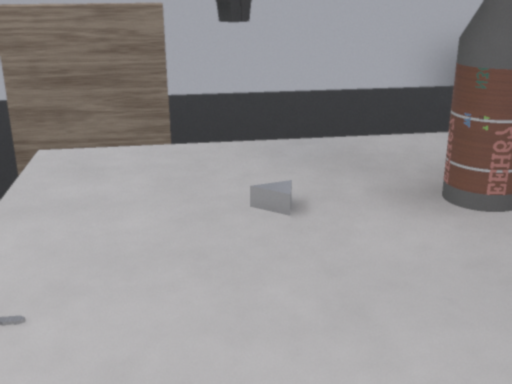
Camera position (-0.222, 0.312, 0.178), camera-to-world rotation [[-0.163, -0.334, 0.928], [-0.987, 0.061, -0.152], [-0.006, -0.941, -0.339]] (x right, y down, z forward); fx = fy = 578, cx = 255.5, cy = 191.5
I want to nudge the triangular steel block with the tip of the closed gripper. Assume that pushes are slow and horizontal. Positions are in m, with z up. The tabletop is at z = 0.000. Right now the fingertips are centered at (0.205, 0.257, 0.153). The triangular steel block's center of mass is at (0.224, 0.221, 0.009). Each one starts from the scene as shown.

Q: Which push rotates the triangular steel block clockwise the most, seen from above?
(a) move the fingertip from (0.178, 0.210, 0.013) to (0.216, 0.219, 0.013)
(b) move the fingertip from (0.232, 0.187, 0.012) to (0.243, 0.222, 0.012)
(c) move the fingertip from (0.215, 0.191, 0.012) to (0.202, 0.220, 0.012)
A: (c)

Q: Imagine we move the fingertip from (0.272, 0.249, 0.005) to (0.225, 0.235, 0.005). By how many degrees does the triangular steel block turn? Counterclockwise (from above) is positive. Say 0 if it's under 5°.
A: 19

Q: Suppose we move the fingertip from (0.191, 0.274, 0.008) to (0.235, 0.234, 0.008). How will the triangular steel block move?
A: It slides, and turns clockwise by about 60° (seen from above).

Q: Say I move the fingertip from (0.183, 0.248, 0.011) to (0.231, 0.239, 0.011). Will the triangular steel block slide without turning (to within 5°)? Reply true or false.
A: false

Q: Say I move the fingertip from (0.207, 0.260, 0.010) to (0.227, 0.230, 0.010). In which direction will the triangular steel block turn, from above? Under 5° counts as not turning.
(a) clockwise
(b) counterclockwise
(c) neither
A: a
